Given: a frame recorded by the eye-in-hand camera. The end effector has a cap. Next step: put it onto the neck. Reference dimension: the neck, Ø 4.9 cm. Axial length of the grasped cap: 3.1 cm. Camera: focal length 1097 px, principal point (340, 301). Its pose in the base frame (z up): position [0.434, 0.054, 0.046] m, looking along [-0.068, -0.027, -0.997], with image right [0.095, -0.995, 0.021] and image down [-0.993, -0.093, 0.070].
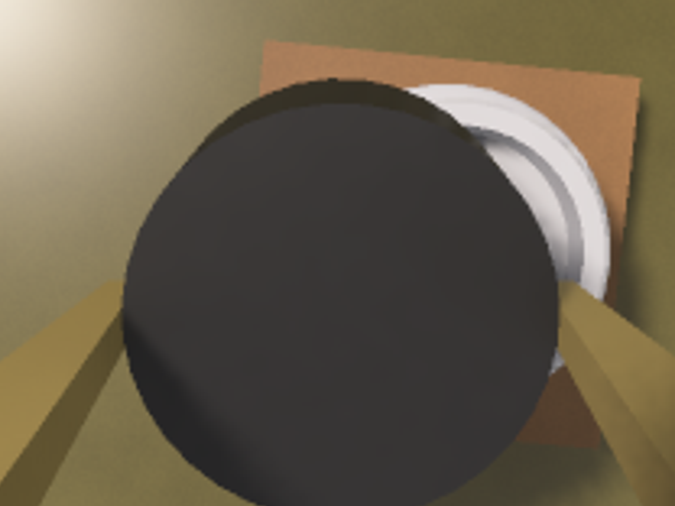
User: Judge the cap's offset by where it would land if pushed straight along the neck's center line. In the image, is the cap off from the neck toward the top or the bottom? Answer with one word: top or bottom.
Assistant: bottom
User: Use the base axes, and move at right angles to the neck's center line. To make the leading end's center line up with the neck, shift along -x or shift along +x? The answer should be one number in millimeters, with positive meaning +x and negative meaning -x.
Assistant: +3
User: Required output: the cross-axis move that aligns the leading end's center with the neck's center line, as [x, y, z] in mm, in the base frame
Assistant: [2.7, -18.6, 0.0]
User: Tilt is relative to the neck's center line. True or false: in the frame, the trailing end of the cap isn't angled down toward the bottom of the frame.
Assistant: False
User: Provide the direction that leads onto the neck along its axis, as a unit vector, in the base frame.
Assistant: [0.00, 0.00, -1.00]
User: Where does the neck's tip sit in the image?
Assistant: (458, 252)
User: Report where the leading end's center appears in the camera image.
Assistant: (340, 260)
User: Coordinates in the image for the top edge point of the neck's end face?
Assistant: (459, 103)
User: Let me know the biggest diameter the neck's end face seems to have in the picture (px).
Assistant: 297 px
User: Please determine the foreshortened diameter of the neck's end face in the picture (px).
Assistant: 292 px
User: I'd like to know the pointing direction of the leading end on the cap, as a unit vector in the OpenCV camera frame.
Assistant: [0.00, -0.29, 0.96]
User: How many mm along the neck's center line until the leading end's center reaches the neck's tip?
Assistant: Unclear from nearly end-on: about 1 to 20 mm. A side view would settle it.
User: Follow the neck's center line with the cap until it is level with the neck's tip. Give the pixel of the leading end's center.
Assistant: (339, 258)
